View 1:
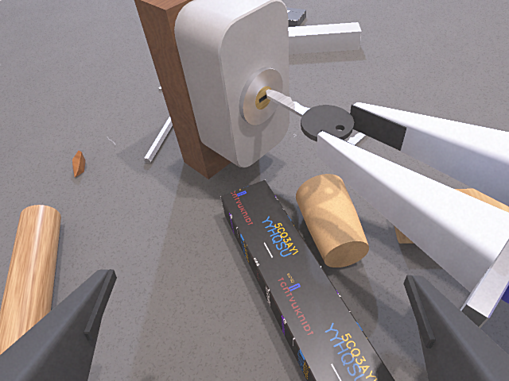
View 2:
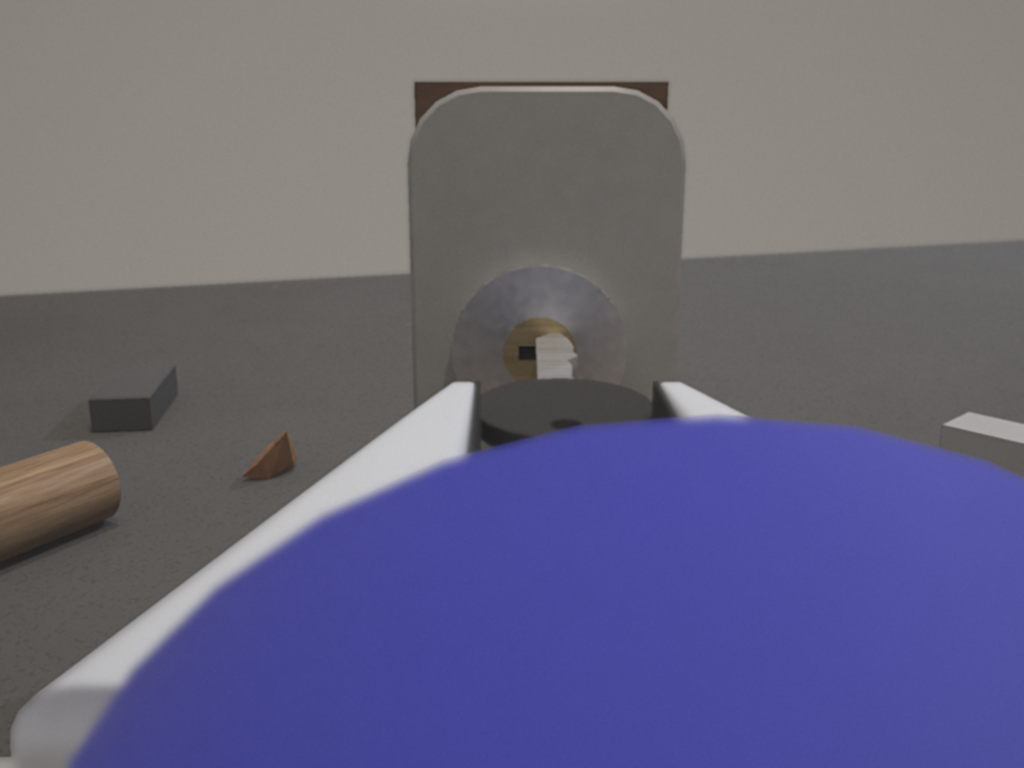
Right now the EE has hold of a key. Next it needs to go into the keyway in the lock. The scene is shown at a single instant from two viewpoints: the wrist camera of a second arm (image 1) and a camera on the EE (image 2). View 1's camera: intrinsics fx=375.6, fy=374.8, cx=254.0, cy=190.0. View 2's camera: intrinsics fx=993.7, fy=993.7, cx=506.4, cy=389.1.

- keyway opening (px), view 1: [263, 97]
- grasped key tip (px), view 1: [267, 91]
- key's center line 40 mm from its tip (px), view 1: [331, 126]
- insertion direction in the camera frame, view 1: [-0.72, -0.48, 0.50]
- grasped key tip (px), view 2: [554, 338]
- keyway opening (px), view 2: [539, 353]
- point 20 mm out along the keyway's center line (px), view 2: [543, 386]
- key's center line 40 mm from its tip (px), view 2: [564, 423]
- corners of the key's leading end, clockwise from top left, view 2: [549, 333], [560, 333], [560, 344], [549, 344]
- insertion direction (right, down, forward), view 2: [0.00, -0.28, 0.96]
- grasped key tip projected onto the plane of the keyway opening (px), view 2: [554, 338]
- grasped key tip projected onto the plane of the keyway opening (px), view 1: [266, 91]

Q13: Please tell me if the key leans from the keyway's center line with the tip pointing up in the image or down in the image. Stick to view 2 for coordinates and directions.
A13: up

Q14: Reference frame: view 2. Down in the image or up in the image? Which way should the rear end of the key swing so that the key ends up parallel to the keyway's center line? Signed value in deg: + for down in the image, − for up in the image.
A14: -2

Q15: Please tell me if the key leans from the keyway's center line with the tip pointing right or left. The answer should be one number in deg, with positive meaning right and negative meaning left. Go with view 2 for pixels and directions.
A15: 1

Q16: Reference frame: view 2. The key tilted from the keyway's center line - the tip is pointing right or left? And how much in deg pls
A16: right, 1°

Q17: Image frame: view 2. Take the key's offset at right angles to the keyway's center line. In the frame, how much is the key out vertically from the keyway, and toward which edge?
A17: 2.5 mm, toward the top edge

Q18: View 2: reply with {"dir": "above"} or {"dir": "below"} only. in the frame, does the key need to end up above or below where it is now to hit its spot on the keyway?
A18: {"dir": "below"}
